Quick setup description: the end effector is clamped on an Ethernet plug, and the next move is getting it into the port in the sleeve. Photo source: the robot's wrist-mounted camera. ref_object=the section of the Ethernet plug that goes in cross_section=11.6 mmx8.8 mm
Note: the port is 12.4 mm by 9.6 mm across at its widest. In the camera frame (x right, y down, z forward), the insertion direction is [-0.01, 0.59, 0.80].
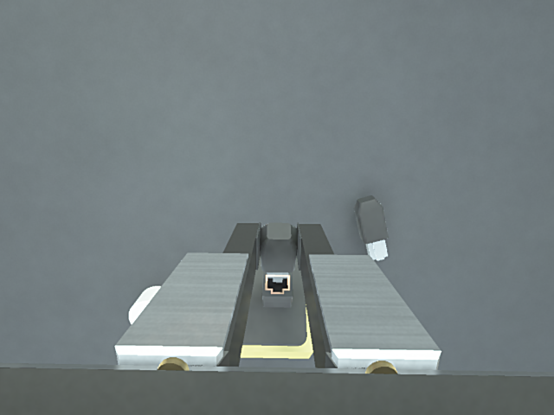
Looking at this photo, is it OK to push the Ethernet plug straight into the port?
Yes. It's lined up and straight, so guide it straight in.
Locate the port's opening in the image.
(277, 282)
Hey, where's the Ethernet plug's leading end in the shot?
(277, 272)
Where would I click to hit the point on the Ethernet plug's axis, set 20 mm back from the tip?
(278, 256)
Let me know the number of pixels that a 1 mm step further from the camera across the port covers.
1.6
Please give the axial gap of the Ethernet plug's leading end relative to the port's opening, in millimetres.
14.3 mm
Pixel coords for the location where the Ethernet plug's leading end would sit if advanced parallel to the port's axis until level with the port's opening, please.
(277, 282)
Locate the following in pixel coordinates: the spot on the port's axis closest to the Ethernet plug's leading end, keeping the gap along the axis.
(277, 273)
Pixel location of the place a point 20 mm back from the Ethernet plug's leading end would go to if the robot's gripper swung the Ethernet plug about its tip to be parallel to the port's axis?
(278, 256)
